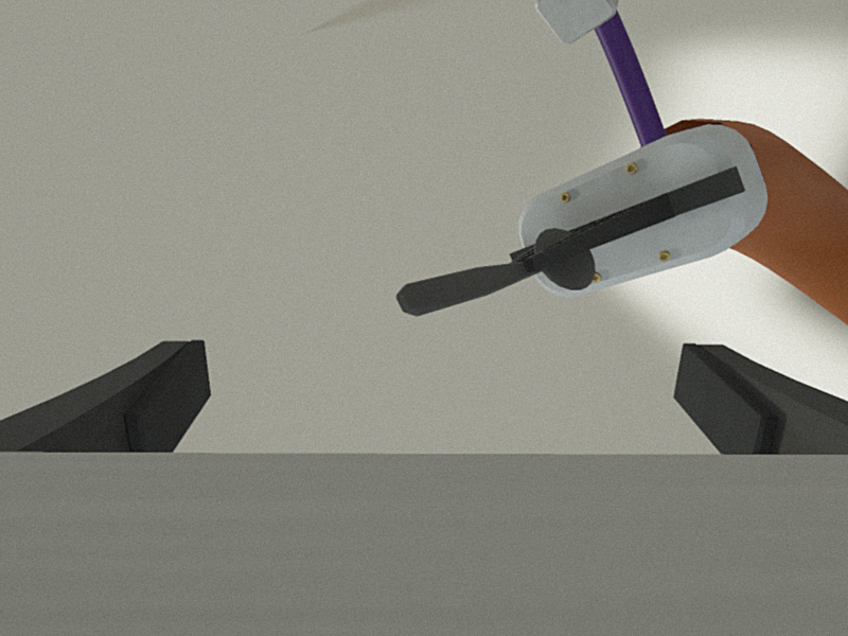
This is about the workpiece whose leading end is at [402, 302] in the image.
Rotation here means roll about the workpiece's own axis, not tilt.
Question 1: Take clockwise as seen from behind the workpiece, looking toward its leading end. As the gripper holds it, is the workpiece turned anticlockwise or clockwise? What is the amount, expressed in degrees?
clockwise, 12°
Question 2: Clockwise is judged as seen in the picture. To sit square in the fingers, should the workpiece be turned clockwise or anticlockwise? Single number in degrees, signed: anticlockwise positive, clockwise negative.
-12
